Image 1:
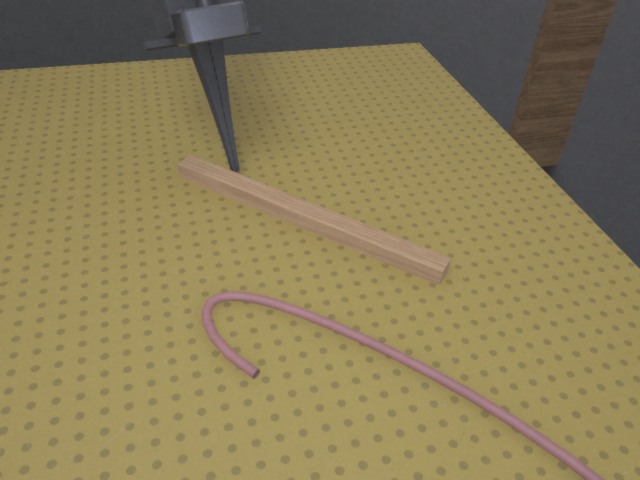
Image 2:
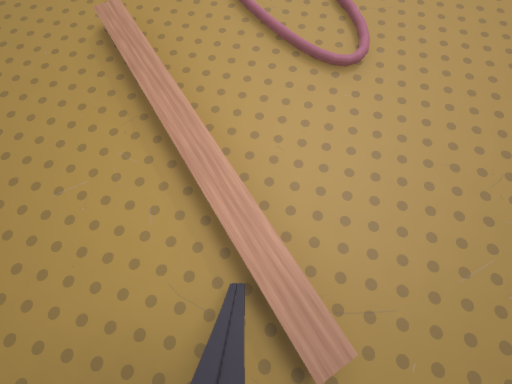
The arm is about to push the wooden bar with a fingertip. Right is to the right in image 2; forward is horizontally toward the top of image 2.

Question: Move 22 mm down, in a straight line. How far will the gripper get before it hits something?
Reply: About 6 mm

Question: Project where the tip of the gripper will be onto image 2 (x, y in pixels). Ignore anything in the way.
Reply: [241, 290]

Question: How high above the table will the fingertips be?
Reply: -16 mm

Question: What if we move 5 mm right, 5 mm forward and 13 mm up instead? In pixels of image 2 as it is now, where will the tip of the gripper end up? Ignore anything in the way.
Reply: [248, 274]

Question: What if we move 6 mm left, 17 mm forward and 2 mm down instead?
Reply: [224, 247]
